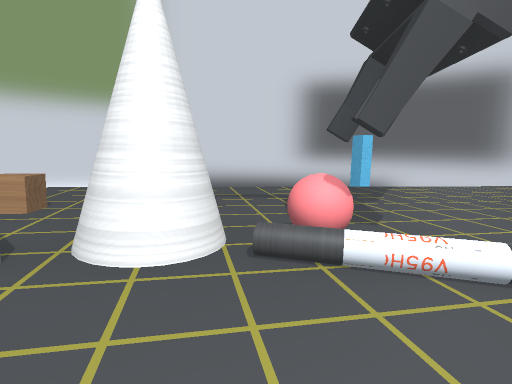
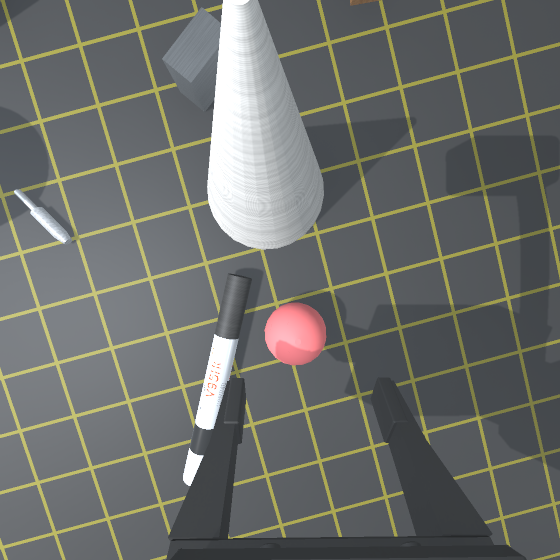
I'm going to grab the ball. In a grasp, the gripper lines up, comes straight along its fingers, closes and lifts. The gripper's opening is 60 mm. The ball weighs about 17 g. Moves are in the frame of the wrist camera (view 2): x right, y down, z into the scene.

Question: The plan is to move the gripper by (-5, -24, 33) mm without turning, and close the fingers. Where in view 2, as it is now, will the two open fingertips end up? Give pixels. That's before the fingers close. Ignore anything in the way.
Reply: (243, 325) and (345, 325)

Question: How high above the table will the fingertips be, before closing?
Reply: 27 mm

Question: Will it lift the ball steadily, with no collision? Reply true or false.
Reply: true

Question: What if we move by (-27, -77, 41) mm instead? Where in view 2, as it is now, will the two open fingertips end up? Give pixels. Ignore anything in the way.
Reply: (210, 236) and (307, 237)

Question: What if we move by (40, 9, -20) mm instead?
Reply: (341, 430) and (492, 429)

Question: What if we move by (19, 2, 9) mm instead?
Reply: (286, 384) and (405, 384)

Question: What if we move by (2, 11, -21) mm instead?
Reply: (243, 437) and (395, 436)

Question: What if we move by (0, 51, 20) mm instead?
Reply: (250, 468) and (361, 467)

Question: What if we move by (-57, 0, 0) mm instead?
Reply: (124, 388) and (252, 388)

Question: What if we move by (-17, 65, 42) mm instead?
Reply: (226, 466) and (322, 465)

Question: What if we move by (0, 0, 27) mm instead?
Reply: (251, 369) and (356, 369)
